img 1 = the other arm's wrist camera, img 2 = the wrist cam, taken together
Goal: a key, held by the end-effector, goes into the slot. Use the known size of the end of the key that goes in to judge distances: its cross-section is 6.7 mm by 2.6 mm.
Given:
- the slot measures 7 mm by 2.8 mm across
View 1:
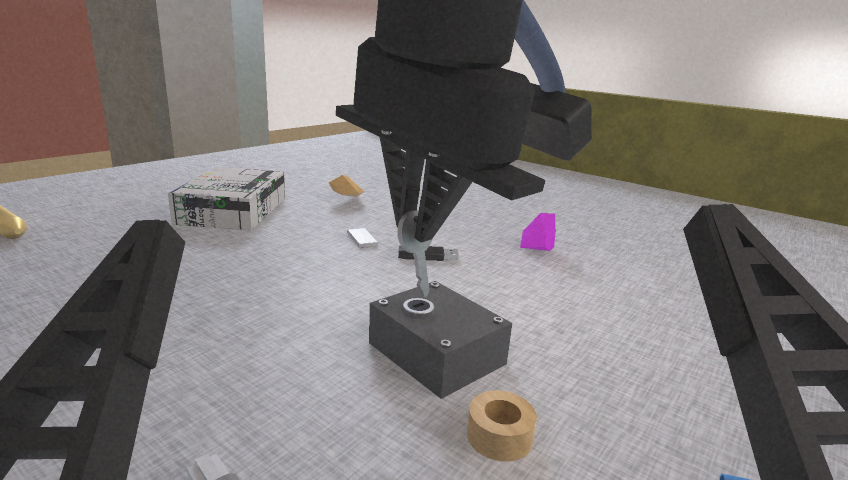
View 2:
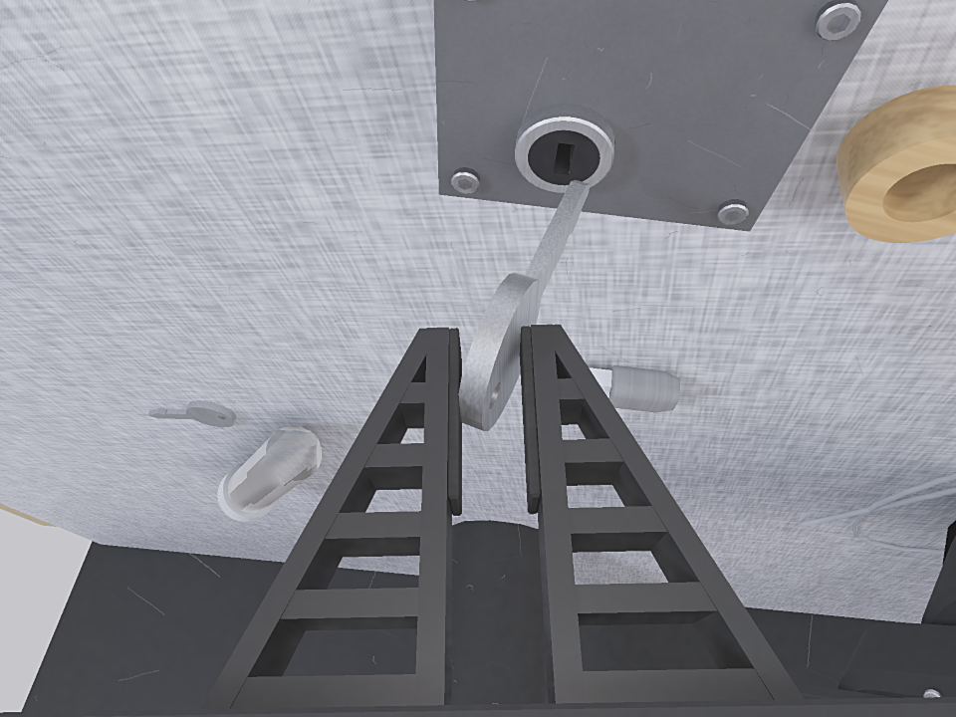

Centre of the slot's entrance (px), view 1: (418, 305)
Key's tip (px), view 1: (424, 296)
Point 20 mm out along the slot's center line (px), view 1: (420, 272)
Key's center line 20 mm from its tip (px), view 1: (419, 261)
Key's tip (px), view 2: (582, 186)
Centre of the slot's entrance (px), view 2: (563, 158)
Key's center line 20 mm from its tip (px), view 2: (540, 271)
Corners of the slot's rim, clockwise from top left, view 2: (558, 142), (574, 144), (568, 174), (552, 172)
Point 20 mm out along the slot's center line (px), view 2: (556, 247)
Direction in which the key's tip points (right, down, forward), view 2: [0.40, -0.79, 0.47]
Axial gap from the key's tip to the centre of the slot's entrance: 6.6 mm
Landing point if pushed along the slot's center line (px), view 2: (583, 158)
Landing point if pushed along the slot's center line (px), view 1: (423, 307)
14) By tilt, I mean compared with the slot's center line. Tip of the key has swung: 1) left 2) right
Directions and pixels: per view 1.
2
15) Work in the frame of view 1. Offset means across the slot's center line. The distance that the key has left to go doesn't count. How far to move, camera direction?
2.2 mm away from the camera.
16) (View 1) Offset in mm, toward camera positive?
2.2 mm
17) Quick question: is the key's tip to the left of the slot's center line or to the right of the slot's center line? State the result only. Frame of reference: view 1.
Right
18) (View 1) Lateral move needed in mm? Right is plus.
-2.7 mm
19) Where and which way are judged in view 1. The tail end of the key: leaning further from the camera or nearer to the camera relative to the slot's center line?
Further
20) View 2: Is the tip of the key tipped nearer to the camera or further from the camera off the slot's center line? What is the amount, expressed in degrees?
Further, 2 deg
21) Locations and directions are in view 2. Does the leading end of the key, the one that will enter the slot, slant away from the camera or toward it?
away
